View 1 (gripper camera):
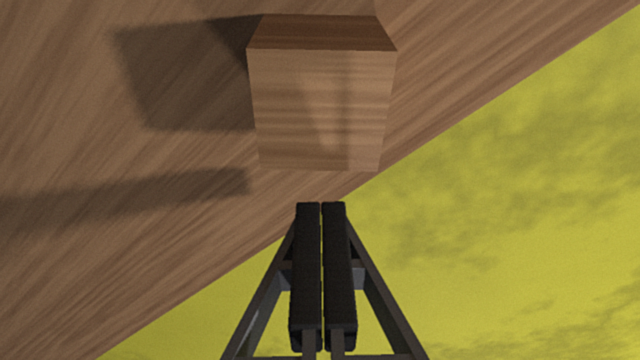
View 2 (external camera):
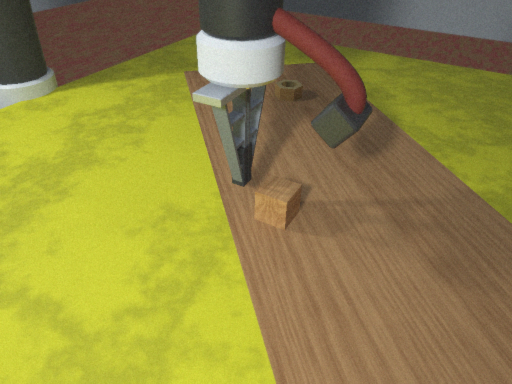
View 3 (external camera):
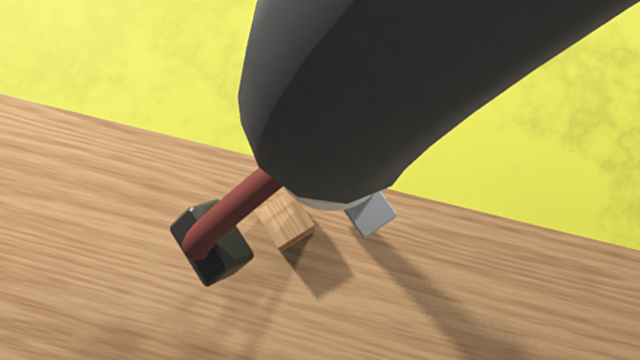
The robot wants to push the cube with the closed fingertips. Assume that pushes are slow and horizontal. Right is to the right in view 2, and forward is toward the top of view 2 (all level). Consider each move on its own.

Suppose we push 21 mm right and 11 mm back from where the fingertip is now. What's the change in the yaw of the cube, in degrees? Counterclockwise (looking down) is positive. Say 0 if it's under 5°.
0

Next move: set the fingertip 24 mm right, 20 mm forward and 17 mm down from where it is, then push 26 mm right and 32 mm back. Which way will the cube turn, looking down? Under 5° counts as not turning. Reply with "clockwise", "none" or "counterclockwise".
clockwise

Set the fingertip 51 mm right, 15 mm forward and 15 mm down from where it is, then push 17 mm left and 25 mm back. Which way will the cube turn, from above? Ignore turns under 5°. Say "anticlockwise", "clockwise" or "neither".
neither

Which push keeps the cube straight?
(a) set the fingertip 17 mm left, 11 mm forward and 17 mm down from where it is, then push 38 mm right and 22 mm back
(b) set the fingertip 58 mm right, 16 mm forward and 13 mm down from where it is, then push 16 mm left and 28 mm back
(a)

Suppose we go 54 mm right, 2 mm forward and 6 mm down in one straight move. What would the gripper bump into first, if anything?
The cube

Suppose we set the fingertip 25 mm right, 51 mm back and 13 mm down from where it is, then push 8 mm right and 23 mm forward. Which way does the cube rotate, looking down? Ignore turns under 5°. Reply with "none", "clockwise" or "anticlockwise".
anticlockwise

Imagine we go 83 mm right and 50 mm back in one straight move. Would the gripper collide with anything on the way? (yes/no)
yes

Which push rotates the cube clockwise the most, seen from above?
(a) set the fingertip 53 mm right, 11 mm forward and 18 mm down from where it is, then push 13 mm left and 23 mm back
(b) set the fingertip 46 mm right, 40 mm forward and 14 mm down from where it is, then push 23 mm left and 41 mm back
(a)

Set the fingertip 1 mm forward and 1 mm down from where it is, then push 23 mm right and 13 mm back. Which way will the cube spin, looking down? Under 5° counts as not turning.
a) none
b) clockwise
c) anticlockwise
a

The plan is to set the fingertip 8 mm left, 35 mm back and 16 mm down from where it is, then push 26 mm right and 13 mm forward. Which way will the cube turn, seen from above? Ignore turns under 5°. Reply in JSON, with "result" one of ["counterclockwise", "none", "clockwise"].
{"result": "clockwise"}

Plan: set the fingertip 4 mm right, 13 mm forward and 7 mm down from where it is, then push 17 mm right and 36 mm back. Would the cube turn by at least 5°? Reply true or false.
true
